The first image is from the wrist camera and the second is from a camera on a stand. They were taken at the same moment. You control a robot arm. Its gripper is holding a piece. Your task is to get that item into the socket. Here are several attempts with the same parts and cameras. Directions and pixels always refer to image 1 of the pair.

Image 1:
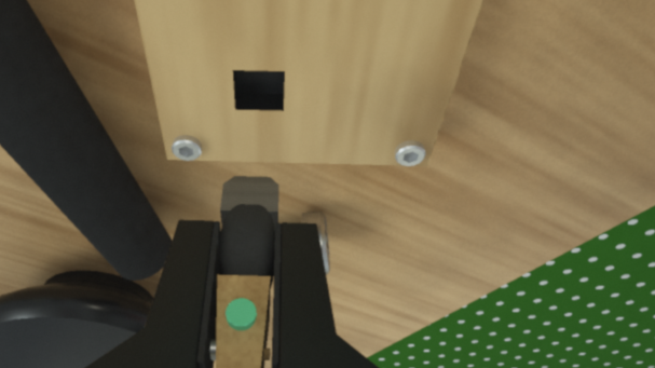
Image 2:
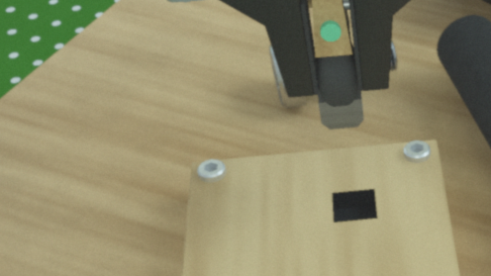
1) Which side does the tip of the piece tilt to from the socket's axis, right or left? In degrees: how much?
0.0°

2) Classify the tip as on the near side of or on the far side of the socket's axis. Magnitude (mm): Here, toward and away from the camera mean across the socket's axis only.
0.0 mm

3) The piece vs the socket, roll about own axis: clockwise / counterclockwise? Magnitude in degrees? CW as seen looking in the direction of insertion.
0.0°
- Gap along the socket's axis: 26.1 mm

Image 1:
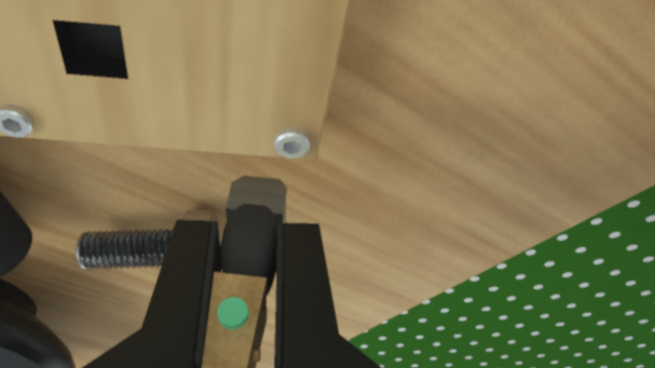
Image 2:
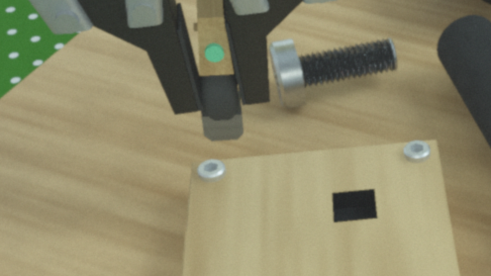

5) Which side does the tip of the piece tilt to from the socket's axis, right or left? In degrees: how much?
Right, 5.6°

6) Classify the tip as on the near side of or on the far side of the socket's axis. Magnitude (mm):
Far side, 11.1 mm

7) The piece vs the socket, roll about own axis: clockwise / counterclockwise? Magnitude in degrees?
Counterclockwise, 4.6°
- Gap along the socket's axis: 11.9 mm
